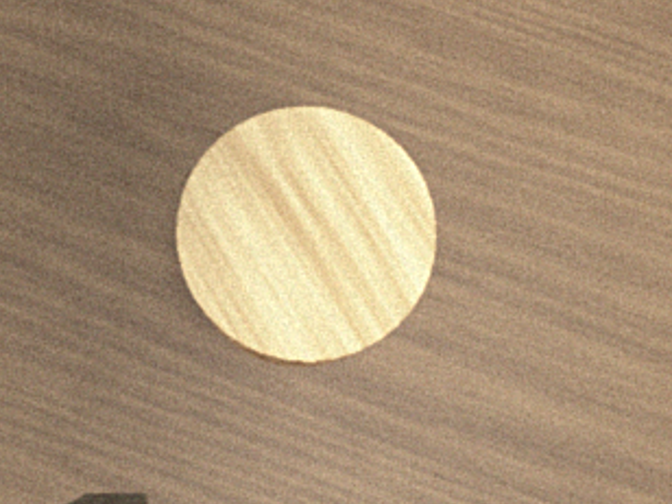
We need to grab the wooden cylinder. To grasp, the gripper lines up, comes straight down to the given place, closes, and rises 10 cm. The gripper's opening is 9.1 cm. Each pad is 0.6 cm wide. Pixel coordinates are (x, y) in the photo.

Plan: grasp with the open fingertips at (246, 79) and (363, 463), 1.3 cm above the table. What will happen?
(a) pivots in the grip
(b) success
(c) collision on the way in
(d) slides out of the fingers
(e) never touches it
b
